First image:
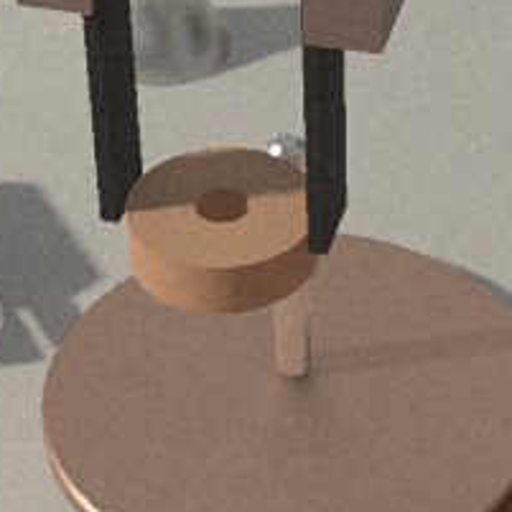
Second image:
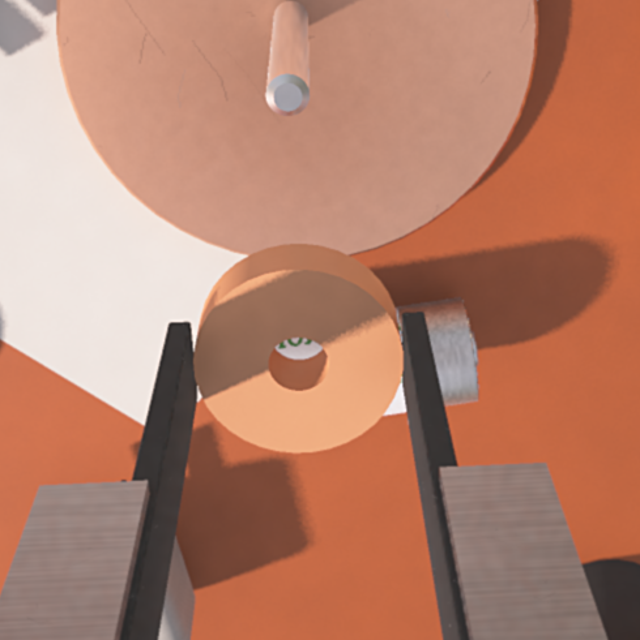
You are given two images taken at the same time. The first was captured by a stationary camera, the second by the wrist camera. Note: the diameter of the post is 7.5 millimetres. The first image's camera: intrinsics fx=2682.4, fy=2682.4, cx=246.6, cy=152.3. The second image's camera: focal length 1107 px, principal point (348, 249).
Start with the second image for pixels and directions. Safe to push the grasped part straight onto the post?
Not yet. Move the grasped part 3 mm left and 43 mm to the near side. Then push it straight on.

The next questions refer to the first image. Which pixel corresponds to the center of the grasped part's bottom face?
(224, 252)

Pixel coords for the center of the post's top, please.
(285, 140)

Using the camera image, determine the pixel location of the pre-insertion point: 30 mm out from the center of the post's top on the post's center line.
(281, 18)

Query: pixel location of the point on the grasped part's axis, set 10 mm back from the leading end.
(222, 210)

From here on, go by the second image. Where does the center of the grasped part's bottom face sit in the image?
(299, 334)

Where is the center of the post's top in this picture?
(287, 97)

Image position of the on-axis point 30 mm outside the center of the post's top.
(285, 156)

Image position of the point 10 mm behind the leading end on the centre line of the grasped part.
(298, 361)

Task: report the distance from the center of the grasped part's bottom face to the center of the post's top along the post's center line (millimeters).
6 mm

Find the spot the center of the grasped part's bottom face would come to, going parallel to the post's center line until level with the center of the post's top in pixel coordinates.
(299, 318)

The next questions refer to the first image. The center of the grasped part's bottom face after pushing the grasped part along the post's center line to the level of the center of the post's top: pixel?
(226, 275)
